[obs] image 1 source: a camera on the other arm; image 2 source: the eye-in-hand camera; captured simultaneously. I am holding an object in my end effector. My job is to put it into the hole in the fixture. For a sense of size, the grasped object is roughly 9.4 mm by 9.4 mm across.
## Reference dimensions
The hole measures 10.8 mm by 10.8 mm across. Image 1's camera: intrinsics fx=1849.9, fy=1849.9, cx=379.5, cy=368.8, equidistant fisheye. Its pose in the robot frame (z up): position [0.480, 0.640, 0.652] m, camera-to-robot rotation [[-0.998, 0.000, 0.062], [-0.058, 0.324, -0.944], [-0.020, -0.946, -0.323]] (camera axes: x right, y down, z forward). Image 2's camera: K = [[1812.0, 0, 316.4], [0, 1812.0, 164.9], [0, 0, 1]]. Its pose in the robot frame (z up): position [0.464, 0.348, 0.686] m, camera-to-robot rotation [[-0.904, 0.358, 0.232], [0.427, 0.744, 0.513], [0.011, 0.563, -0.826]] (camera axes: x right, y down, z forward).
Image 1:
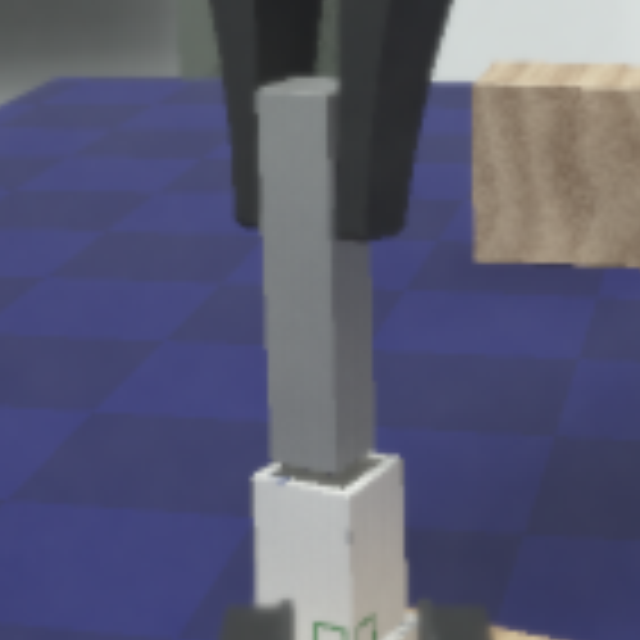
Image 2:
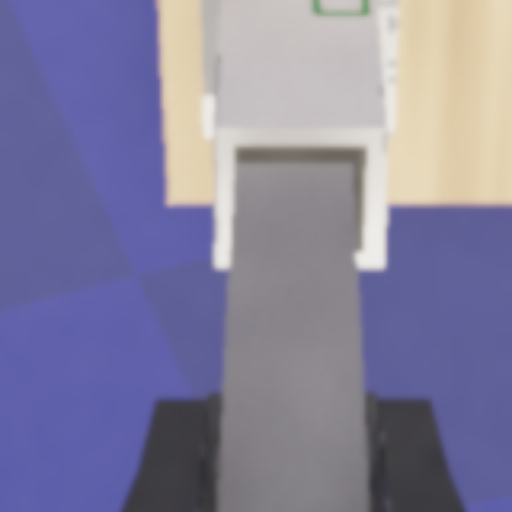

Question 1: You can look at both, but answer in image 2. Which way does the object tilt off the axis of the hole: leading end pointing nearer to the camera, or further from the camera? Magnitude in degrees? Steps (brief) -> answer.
If it were straight, the object would be seen about 36° from end-on
It's seen about 36° from end-on
Its tail end leans 36 - 36 = 0°
Answer: 0 degrees

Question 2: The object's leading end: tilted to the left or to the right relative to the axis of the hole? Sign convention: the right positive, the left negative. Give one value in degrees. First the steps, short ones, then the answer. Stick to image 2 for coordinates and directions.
Leading end at [293, 209]
30 mm back along its center line: [293, 469]
If it were straight, that would be at [293, 469]
The difference has a component of 0.0 px to the right
At about 14.88 px/mm, that's 0.0 / 14.88 = 0.0 mm
Its tail end leans asin(0.0 / 30) = 0° that way
Answer: 0
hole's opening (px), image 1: [327, 467]
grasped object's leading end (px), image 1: [323, 457]
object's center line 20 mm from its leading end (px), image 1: [318, 304]
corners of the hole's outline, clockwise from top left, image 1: [268, 474], [313, 446], [386, 460], [343, 489]
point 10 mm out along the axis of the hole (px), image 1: [325, 392]
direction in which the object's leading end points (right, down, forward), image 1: [0.02, 0.95, 0.32]
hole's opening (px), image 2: [300, 199]
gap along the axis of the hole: 1.3 mm
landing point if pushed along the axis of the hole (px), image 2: [293, 200]
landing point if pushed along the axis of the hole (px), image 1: [323, 466]
